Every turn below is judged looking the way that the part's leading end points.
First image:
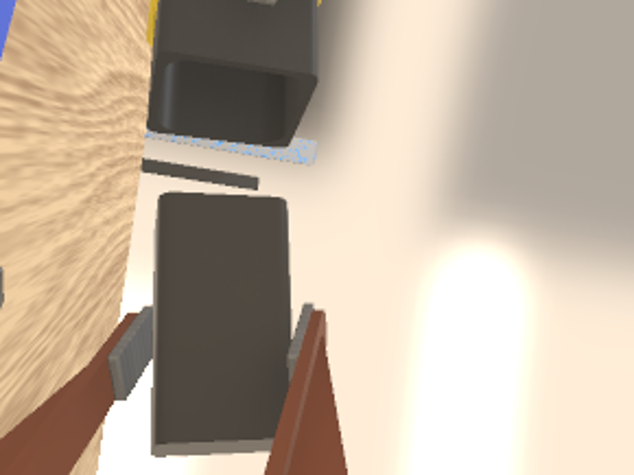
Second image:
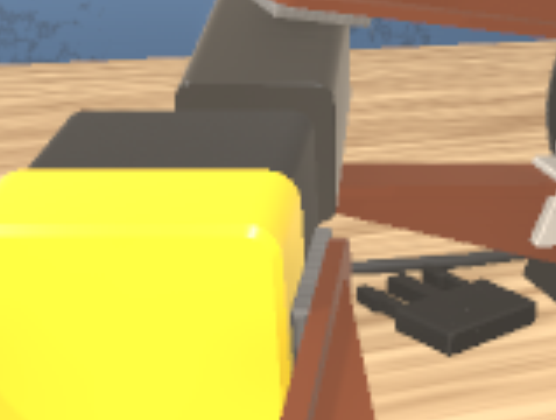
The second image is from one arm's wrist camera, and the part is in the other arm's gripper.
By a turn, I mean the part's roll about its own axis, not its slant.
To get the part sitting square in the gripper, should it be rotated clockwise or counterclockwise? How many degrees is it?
20 degrees counterclockwise
